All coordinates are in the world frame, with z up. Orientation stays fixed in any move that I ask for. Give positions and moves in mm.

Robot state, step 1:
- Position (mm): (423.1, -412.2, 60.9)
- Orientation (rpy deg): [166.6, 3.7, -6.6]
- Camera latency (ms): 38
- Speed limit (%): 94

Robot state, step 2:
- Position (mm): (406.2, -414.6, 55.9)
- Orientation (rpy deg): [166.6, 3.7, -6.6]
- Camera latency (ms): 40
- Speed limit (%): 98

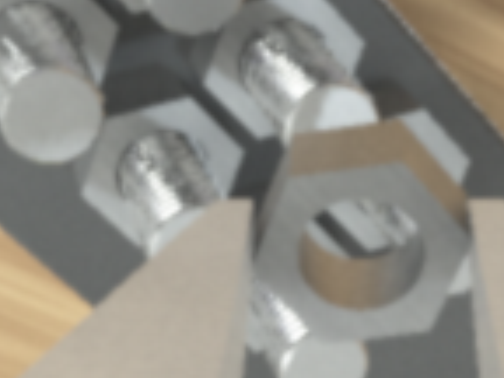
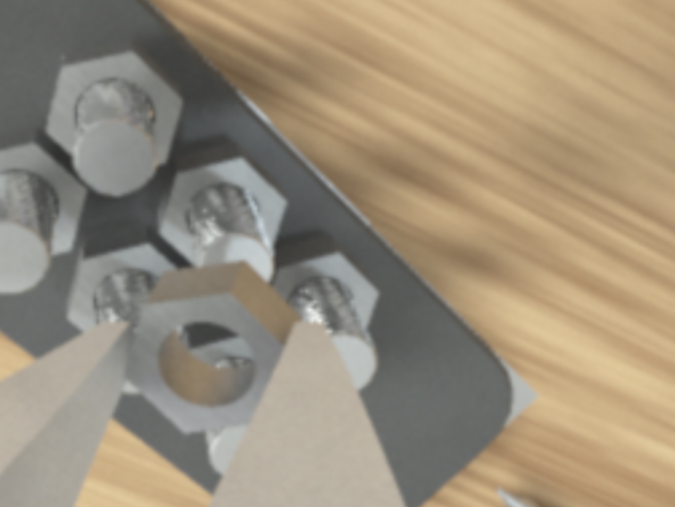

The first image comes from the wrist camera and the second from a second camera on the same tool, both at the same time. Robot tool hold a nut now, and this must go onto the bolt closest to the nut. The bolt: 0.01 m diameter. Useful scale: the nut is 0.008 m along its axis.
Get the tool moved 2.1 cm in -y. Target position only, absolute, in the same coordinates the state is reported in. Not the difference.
(406.2, -435.6, 55.9)

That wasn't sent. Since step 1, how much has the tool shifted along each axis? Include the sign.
(-16.9, -2.4, -5.0)
